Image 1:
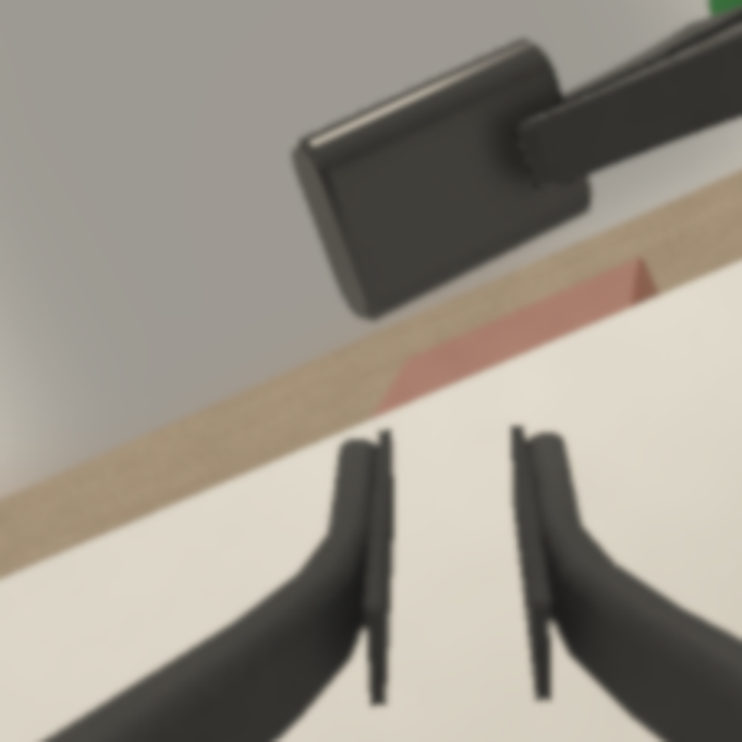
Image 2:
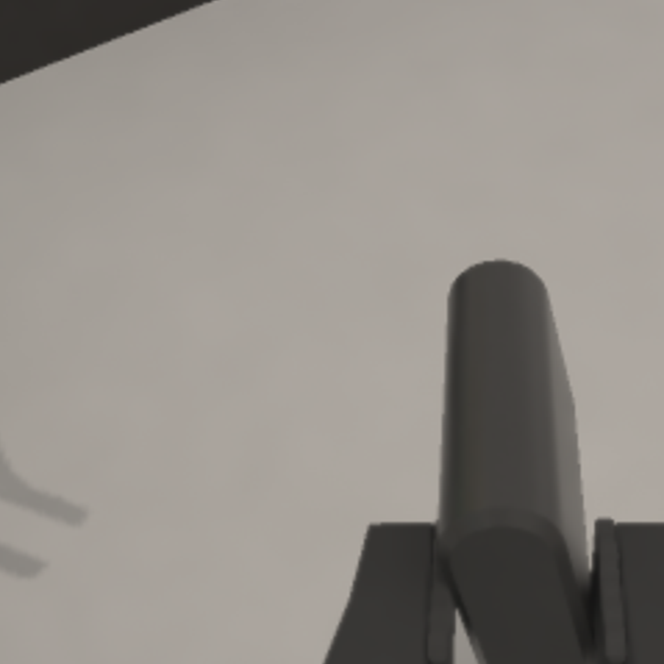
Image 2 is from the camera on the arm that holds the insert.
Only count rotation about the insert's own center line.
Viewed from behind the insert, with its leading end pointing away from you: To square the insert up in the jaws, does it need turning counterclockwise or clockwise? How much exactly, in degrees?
12° clockwise
